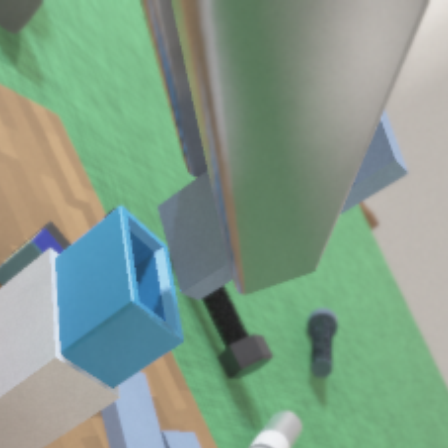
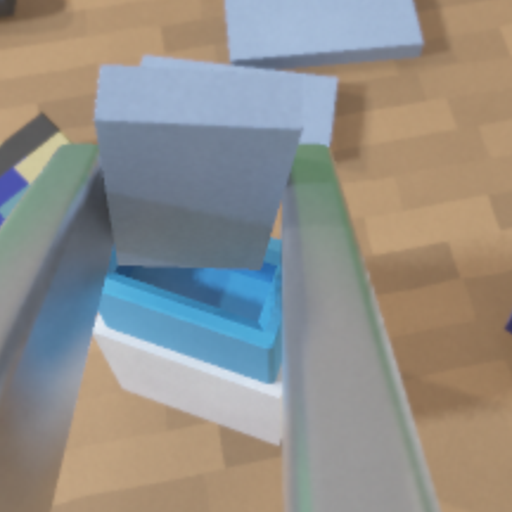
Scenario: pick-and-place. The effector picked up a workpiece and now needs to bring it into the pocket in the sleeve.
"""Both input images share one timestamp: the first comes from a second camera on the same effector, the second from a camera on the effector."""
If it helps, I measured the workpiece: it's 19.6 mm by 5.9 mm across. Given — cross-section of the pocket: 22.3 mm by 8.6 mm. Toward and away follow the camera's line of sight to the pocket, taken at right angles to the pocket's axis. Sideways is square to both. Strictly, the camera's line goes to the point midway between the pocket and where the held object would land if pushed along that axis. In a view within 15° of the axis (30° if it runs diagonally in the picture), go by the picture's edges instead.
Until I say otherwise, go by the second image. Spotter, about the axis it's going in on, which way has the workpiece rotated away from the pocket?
Counterclockwise
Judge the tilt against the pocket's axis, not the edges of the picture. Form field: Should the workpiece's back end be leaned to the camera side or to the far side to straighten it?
The back end should be leaned 5° to the far side.
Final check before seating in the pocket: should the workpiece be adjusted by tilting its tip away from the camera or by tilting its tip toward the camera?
It should be adjusted by tilting its tip 5° toward the camera.
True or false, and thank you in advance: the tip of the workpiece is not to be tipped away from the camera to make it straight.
True
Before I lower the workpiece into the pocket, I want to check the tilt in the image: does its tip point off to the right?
No
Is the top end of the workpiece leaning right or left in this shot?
Right.
